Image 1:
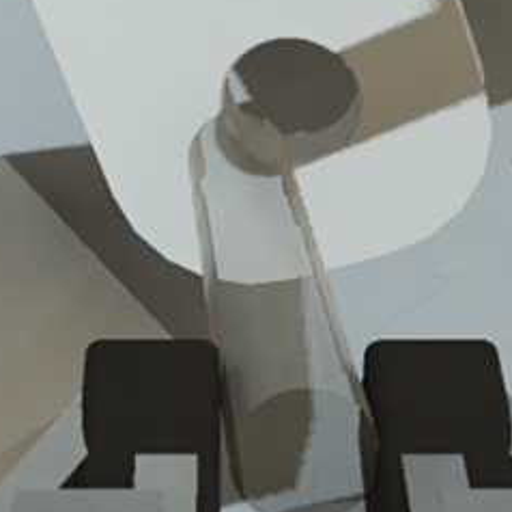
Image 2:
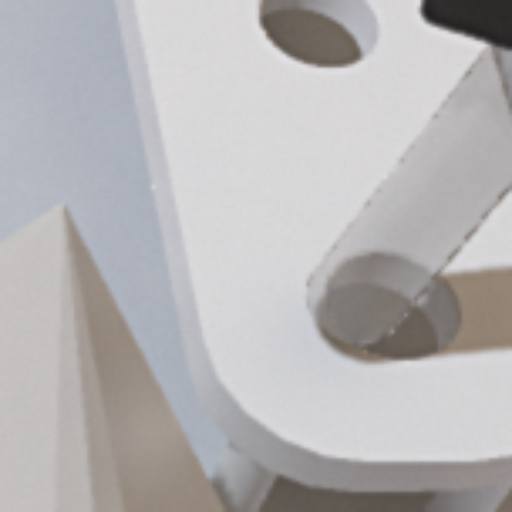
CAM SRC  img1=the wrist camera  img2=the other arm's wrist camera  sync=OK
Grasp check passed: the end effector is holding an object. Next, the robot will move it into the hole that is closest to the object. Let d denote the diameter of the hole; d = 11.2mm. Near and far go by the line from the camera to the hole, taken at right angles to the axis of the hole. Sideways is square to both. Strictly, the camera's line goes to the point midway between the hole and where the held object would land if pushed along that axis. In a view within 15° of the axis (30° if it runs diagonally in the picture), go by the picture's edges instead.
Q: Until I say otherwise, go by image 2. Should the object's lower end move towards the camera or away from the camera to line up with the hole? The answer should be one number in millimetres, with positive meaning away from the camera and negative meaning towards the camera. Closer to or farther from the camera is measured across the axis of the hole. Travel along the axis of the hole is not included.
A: 5
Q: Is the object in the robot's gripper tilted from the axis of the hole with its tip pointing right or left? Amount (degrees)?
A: 7 degrees left
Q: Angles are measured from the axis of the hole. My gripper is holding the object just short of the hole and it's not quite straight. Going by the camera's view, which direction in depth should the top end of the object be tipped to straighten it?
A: Toward the camera
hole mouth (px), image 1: (290, 101)
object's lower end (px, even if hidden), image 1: (236, 155)
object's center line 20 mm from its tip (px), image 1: (259, 254)
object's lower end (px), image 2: (346, 309)
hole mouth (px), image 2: (392, 303)
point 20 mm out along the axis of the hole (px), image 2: (471, 168)
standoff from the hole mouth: 2 mm
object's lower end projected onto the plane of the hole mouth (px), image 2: (337, 325)
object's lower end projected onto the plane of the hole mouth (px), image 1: (239, 141)
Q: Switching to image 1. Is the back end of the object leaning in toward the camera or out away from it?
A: toward
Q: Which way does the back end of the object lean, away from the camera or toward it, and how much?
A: Toward the camera, 8 degrees.
